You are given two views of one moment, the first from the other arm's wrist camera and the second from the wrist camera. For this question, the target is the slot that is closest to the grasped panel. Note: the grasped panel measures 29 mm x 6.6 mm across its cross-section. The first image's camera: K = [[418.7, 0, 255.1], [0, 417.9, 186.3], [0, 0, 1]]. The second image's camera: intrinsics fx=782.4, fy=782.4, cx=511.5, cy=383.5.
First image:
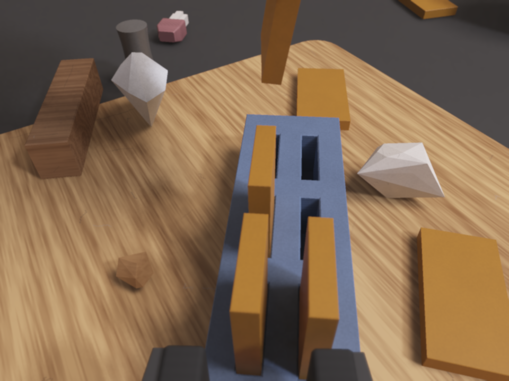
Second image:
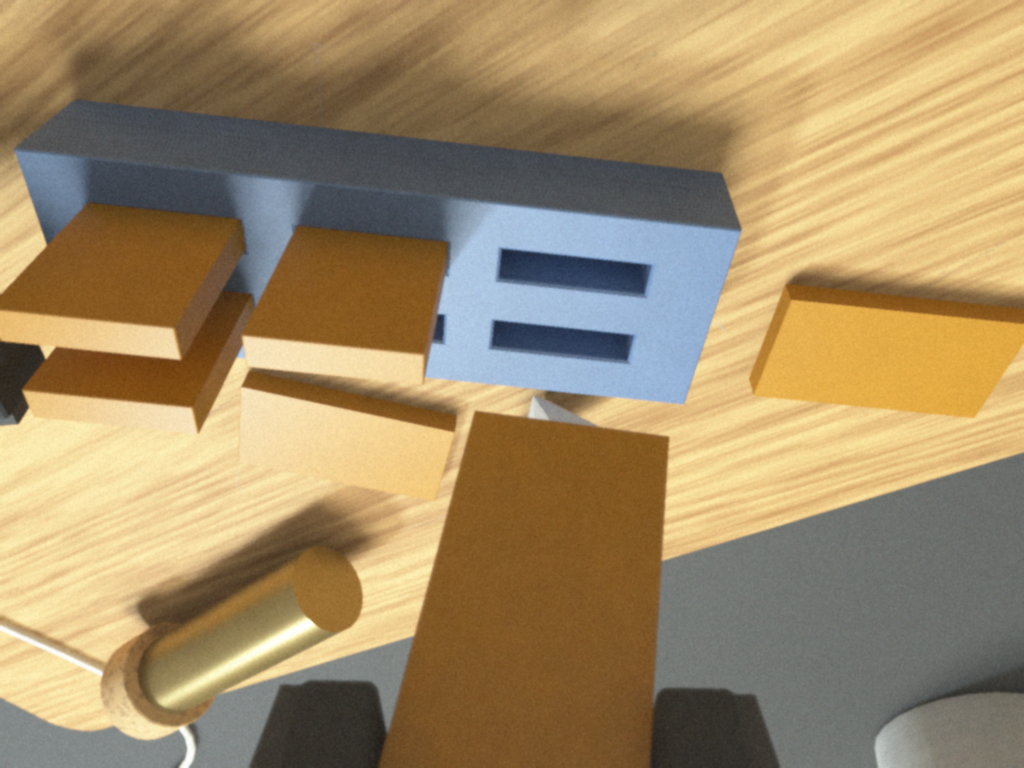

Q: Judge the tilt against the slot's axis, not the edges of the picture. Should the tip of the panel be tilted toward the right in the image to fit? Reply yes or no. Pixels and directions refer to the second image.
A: no
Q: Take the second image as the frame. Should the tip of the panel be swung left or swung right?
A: It should be swung left.
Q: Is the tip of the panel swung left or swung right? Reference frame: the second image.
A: It's swung right.
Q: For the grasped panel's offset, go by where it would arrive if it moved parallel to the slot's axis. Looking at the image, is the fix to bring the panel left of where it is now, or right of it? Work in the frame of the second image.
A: The fix is to bring it right.
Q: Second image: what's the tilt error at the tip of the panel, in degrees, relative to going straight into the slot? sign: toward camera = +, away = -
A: +8°
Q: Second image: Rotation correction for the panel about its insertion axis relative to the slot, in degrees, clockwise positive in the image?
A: +5
